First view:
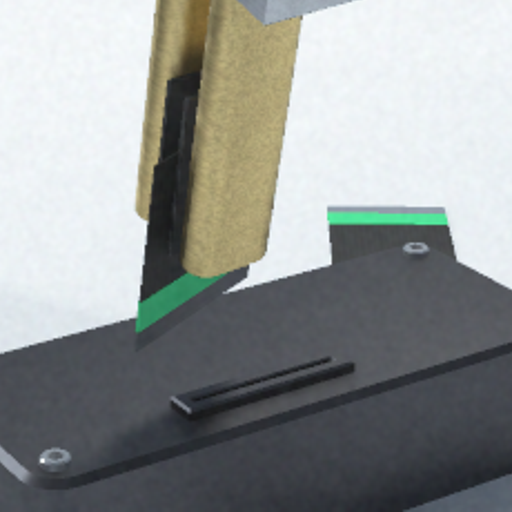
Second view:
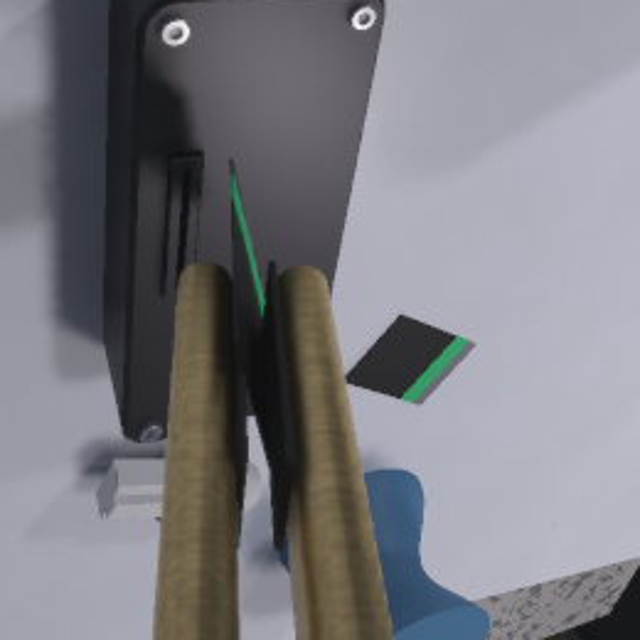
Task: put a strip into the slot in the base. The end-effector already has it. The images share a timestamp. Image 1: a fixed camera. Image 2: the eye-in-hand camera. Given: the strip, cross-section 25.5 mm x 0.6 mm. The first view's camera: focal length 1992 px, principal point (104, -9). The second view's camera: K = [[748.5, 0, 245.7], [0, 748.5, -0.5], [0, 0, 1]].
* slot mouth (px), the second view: (183, 231)
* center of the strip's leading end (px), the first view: (191, 313)

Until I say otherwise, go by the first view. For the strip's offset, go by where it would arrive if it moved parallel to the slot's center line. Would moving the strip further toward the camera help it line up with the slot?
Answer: Yes

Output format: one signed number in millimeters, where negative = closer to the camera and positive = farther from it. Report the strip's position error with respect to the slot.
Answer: 1

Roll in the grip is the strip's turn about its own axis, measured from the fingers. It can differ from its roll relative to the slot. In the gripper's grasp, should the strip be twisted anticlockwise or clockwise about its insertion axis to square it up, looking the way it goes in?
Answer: Clockwise

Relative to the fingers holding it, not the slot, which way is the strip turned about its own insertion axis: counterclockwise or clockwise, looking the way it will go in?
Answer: Counterclockwise
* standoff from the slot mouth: 10 mm

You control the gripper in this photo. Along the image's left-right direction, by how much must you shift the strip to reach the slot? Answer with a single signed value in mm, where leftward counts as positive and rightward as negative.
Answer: -11 mm
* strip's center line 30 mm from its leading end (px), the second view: (256, 386)

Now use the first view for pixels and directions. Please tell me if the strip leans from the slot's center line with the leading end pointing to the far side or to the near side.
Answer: far side

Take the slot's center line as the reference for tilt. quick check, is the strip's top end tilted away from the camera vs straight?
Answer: no
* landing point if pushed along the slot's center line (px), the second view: (228, 186)

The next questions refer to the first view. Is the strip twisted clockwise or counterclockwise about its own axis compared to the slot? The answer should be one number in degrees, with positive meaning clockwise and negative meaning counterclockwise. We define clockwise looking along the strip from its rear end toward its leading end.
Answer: -16
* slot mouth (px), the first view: (264, 378)
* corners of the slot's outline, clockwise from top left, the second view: (185, 171), (190, 170), (181, 287), (176, 288)

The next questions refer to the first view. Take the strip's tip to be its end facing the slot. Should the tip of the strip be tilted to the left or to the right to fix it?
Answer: The tip should be tilted to the right.
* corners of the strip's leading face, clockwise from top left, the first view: (135, 349), (242, 276), (245, 278), (138, 351)
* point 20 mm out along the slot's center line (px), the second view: (218, 324)
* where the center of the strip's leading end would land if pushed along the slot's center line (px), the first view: (192, 373)
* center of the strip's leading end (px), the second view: (247, 227)
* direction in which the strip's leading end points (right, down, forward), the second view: [-0.03, -0.35, 0.93]
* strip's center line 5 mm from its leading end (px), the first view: (195, 288)
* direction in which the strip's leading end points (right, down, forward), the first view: [-0.07, 0.83, 0.55]

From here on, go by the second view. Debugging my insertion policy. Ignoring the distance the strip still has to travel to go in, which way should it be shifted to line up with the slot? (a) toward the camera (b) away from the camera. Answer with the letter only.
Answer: b

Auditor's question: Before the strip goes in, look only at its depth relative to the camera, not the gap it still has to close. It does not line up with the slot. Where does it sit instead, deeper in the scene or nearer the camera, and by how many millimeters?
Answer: Nearer the camera, 5 mm
